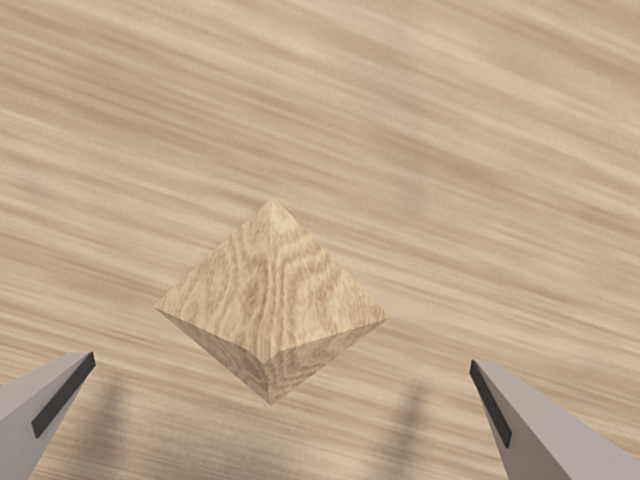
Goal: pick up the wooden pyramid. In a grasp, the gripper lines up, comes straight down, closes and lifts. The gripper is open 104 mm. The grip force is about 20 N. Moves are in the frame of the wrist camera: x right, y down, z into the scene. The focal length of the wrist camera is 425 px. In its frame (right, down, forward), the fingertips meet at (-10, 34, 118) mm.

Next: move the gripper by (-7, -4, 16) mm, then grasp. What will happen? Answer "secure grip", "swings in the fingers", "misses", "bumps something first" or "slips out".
slips out

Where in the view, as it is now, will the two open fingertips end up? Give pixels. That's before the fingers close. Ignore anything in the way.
(101, 330) and (430, 337)

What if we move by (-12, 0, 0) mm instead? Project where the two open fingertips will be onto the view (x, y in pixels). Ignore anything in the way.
(53, 358) and (428, 366)
